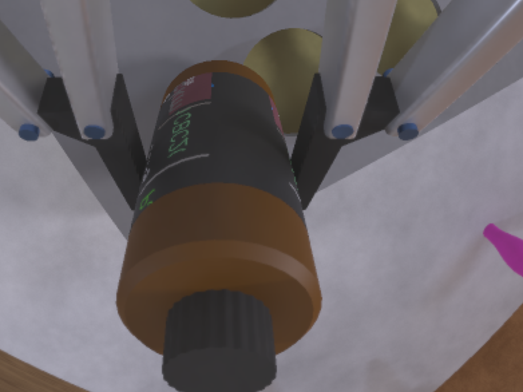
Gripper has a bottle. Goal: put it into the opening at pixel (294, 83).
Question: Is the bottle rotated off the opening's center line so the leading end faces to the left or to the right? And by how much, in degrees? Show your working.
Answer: Leading end at [218, 111]
50 mm back along its center line: [218, 198]
If it were straight, that would be at [240, 157]
The difference has a component of 20.5 px to the left
At about 3.95 px/mm, that's 20.5 / 3.95 = 5.2 mm
Its tail end leans asin(5.2 / 50) = 6° that way, so its leading end points to the right
=> right, 6 degrees

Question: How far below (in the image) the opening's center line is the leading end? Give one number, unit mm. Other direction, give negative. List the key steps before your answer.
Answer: Leading end at [218, 111], opening at [294, 83]
Gap along the axis ≈ 5.7 mm
Pushed straight in, it lands at [216, 108]
Its miss has a component of 23.9 px toward the bottom of the picture
Scale that way ≈ 2.63 px/mm
Offset = 23.9 / 2.63 = 9.1 mm
=> +9.1

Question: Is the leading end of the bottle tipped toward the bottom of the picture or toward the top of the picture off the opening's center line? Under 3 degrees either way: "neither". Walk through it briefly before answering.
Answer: Leading end at [218, 111]
50 mm back along its center line: [218, 198]
If it were straight, that would be at [240, 157]
The difference has a component of 42.7 px toward the bottom of the picture
At about 3.68 px/mm, that's 42.7 / 3.68 = 11.6 mm
Its tail end leans asin(11.6 / 50) = 13° that way, so its leading end points toward the top of the picture
=> up

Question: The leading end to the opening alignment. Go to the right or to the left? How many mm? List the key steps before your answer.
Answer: Leading end at [218, 111], opening at [294, 83]
Gap along the axis ≈ 5.7 mm
Pushed straight in, it lands at [216, 108]
Its miss has a component of 77.4 px to the left
Scale that way ≈ 2.65 px/mm
Offset = 77.4 / 2.65 = 29.2 mm
=> right, 29.2 mm

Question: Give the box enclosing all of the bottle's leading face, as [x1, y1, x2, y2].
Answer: [167, 63, 269, 154]

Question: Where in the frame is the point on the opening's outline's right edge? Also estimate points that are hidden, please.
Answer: [345, 84]

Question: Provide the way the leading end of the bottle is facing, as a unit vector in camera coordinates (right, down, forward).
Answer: [-0.01, -0.61, 0.80]

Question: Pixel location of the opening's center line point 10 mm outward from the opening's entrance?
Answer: [302, 88]

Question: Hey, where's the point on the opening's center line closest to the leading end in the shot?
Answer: [298, 86]
